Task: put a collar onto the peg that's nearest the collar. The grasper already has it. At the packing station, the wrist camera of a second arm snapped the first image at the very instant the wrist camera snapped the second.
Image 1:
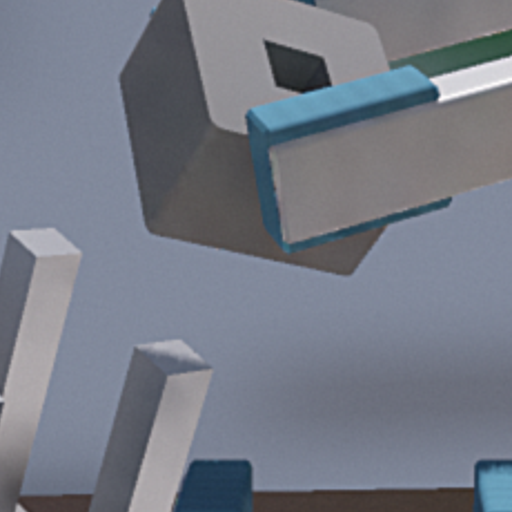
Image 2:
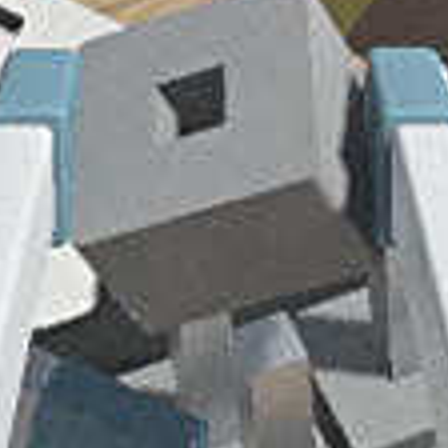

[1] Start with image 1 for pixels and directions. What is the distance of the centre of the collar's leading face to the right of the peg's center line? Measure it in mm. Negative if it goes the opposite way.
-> +1
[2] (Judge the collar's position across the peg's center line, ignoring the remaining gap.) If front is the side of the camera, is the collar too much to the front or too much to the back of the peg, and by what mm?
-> Too much to the back, 1 mm.
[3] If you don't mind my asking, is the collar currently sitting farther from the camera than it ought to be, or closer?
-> farther
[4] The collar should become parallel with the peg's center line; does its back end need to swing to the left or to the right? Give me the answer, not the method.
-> left
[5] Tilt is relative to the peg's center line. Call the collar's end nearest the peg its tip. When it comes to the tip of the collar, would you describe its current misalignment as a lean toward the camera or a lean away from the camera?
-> Away
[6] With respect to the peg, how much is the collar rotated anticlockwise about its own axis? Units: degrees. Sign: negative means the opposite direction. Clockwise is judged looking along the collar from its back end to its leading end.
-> -21
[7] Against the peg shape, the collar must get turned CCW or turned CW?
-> CCW
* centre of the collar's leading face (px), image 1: (233, 175)
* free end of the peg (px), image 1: (174, 357)
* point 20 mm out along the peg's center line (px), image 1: (217, 207)
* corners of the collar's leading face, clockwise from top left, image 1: (116, 72), (309, 123), (353, 280), (144, 235)
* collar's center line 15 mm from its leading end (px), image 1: (294, 80)
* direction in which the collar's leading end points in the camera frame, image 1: [-0.48, 0.65, 0.58]
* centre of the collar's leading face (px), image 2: (256, 197)
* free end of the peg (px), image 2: (267, 343)
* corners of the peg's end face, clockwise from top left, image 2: (227, 331), (284, 310), (308, 355), (250, 377)
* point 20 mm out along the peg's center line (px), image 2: (254, 218)
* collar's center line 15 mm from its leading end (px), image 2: (195, 112)
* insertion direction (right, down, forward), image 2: [0.08, 0.81, 0.58]
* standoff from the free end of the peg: 24 mm
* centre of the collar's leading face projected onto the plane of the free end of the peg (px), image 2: (271, 350)
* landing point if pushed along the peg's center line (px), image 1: (181, 355)
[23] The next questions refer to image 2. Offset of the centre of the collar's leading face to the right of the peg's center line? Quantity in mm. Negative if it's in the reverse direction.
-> 0
